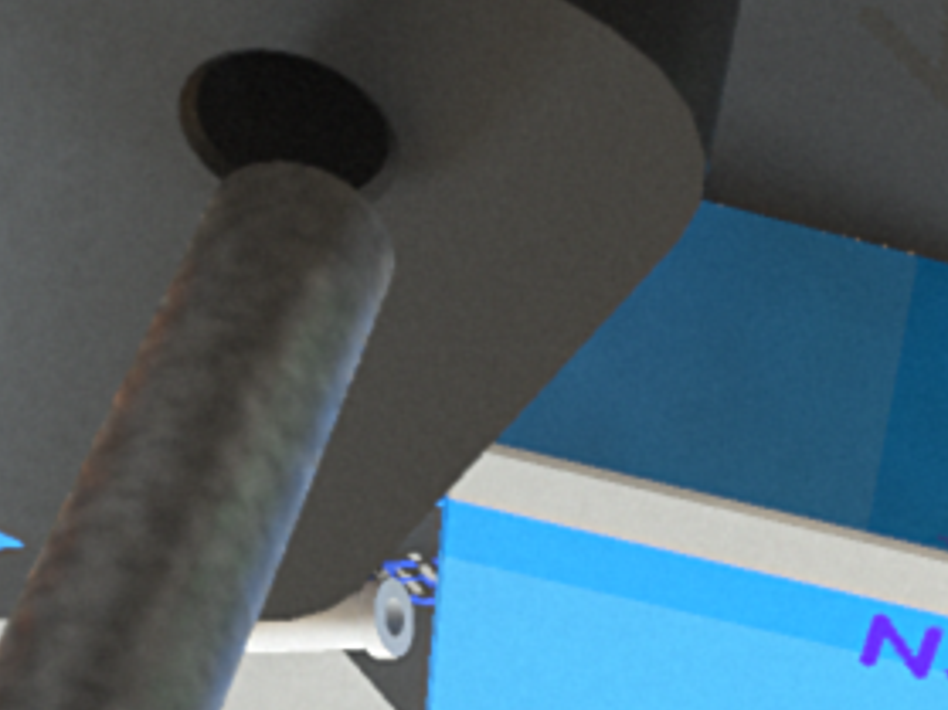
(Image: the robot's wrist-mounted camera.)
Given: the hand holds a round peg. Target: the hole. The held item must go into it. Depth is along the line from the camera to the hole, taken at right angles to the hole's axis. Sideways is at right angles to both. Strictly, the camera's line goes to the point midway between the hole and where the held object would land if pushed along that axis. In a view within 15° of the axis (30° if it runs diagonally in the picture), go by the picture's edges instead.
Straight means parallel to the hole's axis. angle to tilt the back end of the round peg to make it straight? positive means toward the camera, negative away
-7°
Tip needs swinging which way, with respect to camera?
Toward the camera.
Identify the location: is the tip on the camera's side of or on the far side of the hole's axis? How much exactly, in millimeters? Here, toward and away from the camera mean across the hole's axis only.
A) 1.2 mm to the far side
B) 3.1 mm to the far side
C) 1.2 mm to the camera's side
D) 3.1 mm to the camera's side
B
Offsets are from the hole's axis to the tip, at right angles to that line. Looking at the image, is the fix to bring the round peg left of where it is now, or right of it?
The fix is to bring it left.
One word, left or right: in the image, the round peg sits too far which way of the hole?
right
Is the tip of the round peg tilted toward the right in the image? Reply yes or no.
yes
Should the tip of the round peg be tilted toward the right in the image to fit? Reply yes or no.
no
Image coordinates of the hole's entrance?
(289, 134)
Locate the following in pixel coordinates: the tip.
(302, 236)
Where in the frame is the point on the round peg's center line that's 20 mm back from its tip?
(201, 469)
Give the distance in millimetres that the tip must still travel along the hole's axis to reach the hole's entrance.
3.9 mm
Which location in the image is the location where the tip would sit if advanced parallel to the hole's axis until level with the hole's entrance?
(318, 187)
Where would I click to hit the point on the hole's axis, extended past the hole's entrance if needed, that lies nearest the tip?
(273, 184)
